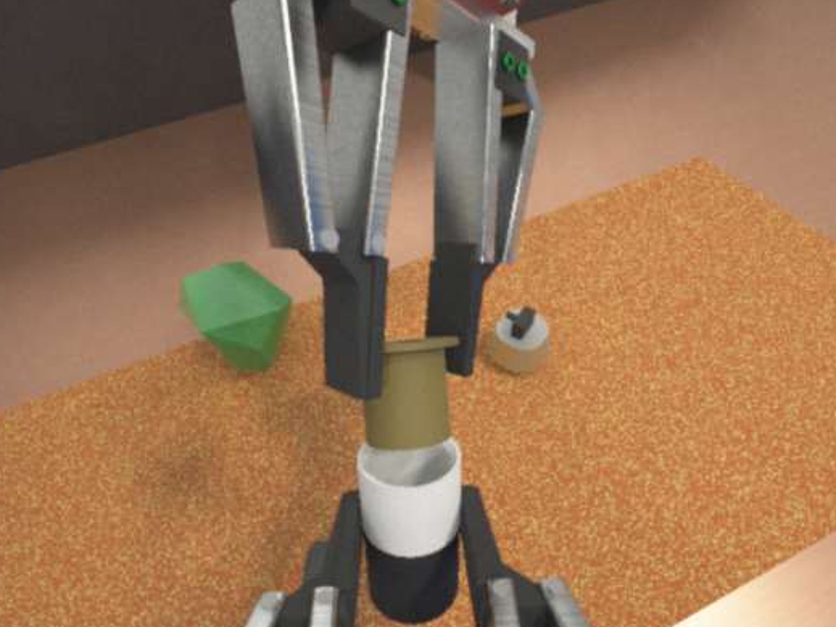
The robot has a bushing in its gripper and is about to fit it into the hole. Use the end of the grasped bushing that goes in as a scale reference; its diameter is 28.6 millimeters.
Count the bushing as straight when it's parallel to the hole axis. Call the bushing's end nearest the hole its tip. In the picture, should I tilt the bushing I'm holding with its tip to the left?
Yes

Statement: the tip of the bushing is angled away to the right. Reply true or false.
true

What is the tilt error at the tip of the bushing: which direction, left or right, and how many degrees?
Right, 2.7°

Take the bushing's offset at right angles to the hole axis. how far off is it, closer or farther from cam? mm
closer, 3.5 mm

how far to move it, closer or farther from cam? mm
farther, 3.5 mm

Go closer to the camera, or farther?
Farther.

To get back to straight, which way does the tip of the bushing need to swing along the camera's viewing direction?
Away from the camera

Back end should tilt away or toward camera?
toward
